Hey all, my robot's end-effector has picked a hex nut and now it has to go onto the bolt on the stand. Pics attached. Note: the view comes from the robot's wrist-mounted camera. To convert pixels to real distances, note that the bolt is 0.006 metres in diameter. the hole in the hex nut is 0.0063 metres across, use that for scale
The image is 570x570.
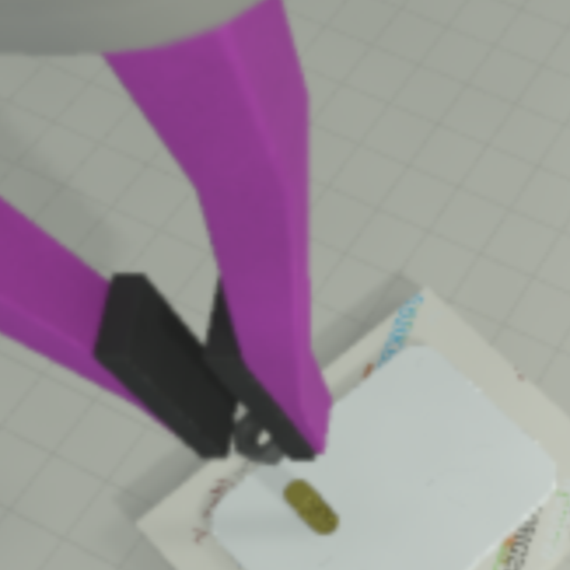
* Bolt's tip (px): (297, 492)
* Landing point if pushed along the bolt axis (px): (301, 473)
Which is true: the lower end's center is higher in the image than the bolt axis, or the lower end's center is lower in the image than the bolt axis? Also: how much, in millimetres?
4.1 mm higher
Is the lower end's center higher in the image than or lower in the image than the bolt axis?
Higher
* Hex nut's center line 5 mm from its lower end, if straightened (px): (264, 430)
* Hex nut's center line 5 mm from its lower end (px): (257, 430)
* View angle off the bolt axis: 26.5°
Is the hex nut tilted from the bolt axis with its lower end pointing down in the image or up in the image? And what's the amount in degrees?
Hard to tell from this view: probably between 13.0° up and 21.0° down. I'd look again from closer, or from another side.
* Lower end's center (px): (273, 440)
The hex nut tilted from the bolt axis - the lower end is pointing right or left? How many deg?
Unclear from this view: probably between 9.0° right and 41.0° right. I'd look again from closer, or from another side.
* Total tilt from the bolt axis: 14.7°
